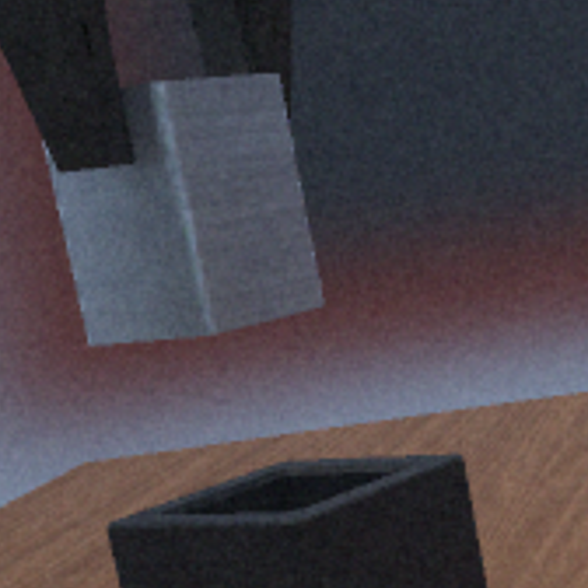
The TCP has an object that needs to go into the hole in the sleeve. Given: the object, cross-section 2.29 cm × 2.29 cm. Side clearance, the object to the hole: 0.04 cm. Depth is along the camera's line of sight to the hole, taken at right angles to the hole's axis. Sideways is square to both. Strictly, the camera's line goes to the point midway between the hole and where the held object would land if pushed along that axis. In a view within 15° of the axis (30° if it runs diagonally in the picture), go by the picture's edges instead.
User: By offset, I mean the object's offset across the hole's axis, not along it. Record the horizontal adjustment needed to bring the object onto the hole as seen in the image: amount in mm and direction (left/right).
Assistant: 6.0 mm right

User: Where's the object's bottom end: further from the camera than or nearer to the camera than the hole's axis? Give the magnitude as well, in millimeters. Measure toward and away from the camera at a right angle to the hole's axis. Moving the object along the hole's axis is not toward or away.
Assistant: Unclear from this view: probably between 1.0 mm further and 13.0 mm further. I'd look again from closer, or from another side.

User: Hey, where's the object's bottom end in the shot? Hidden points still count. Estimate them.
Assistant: (209, 325)

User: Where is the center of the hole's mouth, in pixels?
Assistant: (289, 488)

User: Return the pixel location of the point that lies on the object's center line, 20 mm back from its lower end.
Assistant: (178, 180)

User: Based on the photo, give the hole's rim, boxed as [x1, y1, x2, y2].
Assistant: [161, 464, 412, 513]

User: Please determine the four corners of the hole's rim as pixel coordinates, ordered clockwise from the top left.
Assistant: (161, 513), (285, 468), (412, 464), (294, 510)

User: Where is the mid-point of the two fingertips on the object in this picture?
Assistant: (181, 157)

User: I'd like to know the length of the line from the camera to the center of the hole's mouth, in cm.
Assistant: 25.2 cm

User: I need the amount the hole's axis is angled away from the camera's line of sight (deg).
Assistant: 80

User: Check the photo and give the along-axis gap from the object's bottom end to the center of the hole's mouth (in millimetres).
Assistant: 23.4

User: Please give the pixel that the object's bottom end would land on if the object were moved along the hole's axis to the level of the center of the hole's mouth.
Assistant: (243, 489)

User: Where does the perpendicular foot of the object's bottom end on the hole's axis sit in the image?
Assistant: (255, 321)

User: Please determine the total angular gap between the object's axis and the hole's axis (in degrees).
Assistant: 0
